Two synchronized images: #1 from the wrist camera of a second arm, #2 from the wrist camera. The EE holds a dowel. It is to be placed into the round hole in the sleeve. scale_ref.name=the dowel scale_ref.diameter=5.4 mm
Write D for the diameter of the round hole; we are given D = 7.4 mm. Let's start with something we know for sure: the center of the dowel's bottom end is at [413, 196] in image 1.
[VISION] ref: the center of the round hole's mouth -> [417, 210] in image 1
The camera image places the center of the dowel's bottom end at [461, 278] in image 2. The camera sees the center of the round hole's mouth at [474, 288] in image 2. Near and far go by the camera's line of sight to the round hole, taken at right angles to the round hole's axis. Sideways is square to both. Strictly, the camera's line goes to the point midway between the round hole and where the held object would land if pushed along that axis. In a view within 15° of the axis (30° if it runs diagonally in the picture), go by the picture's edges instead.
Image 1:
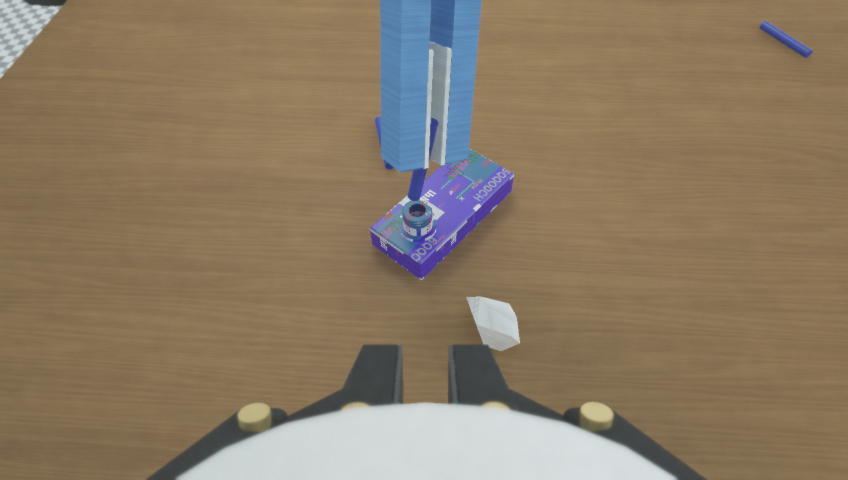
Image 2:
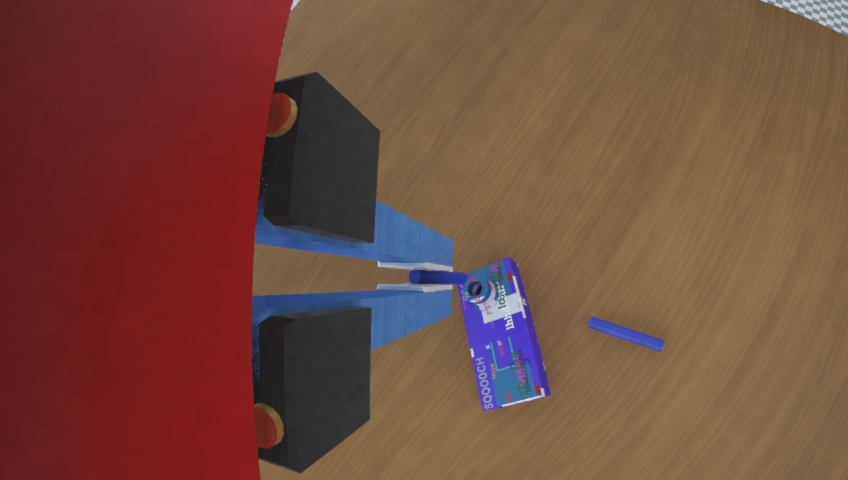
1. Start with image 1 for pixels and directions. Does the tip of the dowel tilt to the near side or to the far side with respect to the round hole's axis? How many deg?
near side, 7°
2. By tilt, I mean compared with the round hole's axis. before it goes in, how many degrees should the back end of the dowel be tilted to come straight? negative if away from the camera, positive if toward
+7°
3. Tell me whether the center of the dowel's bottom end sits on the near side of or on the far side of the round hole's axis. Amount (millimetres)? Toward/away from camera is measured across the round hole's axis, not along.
near side, 2 mm
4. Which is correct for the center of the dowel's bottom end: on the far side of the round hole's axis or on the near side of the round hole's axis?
near side
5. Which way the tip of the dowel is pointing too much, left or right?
It points too much to the left.
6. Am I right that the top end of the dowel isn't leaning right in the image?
No
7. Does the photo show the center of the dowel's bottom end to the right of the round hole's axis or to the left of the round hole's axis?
left
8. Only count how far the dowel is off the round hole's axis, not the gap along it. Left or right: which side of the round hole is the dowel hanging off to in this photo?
left
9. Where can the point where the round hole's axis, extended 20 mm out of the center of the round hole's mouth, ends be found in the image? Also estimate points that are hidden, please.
[415, 178]
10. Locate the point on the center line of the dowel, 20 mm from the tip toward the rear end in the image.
[422, 158]
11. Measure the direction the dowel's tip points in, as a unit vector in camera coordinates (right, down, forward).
[-0.19, 0.67, 0.72]
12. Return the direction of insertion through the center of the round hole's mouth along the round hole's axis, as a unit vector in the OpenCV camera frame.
[0.01, 0.58, 0.81]
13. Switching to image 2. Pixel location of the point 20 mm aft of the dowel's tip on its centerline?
[438, 277]
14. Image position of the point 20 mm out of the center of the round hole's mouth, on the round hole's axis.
[454, 277]
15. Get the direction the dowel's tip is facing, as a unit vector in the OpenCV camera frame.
[0.55, 0.08, 0.83]
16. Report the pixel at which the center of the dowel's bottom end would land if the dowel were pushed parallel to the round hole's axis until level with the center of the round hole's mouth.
[472, 284]
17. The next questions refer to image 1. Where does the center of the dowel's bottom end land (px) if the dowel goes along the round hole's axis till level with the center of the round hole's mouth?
[414, 214]
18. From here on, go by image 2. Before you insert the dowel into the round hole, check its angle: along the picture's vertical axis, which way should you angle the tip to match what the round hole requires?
Down
